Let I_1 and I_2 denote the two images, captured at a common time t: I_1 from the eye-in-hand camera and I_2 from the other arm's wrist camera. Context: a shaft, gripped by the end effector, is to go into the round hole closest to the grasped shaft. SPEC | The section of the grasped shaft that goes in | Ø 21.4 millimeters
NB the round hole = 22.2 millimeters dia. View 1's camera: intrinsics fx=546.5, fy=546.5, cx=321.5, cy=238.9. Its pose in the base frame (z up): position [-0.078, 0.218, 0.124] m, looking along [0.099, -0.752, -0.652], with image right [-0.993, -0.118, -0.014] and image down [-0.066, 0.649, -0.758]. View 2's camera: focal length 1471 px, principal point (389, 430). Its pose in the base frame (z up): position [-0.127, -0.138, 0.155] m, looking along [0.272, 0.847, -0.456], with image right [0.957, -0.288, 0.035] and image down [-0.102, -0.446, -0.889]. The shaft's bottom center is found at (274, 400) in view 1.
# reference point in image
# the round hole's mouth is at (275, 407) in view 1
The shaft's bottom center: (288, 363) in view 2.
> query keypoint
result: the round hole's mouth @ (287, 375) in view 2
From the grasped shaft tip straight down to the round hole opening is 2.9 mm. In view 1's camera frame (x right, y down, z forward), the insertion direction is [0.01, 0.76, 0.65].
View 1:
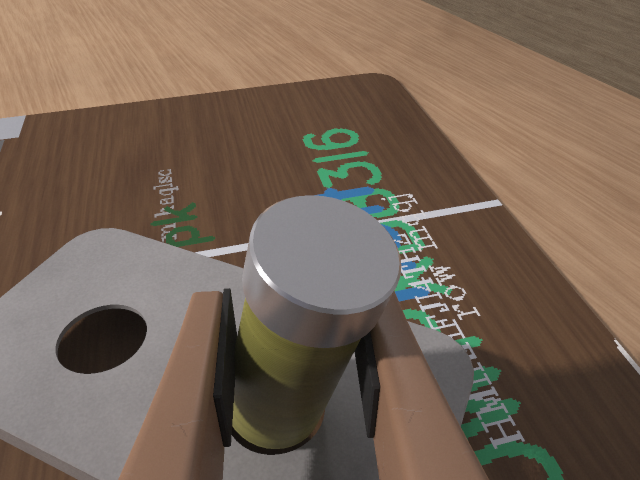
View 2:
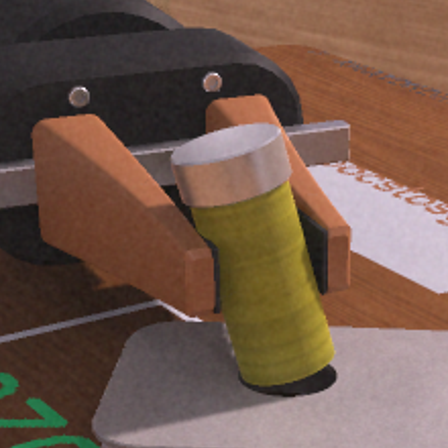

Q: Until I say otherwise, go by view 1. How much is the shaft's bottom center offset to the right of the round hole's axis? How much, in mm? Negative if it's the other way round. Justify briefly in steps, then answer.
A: Bottom at (274, 400), round hole at (275, 407)
Gap along the axis ≈ 2.9 mm
Pushed straight in, it lands at (274, 407)
Its miss has a component of 0.5 px to the left
Scale that way ≈ 4.52 px/mm
Offset = 0.5 / 4.52 = 0.1 mm
Answer: -0.1

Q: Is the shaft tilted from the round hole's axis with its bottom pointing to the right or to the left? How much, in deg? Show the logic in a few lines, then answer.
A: Bottom at (274, 400)
50 mm back along its center line: (325, 253)
If it were straight, that would be at (251, 223)
The difference has a component of 68.2 px to the right
At about 6.37 px/mm, that's 68.2 / 6.37 = 10.7 mm
Its back end leans asin(10.7 / 50) = 12° that way, so its bottom points to the left
Answer: 12° left

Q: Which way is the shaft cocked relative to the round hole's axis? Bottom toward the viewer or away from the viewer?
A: away
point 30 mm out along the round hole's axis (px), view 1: (264, 318)
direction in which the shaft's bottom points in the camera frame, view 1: [-0.22, 0.66, 0.71]
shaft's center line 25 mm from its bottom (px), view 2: (258, 259)
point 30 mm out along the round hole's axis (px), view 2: (288, 247)
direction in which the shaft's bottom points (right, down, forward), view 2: [0.23, 0.87, 0.44]
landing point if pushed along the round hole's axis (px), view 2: (288, 374)

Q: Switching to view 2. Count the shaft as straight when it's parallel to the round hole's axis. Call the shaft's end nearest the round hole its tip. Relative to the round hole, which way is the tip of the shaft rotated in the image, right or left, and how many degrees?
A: Right, 15 degrees

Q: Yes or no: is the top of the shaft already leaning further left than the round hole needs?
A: yes

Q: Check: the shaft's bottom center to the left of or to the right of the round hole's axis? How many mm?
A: 0.1 mm right
